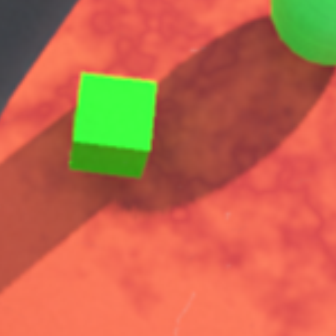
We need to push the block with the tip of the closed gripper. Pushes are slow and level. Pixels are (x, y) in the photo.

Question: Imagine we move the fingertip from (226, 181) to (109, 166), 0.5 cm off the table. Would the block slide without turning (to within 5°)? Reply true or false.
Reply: false
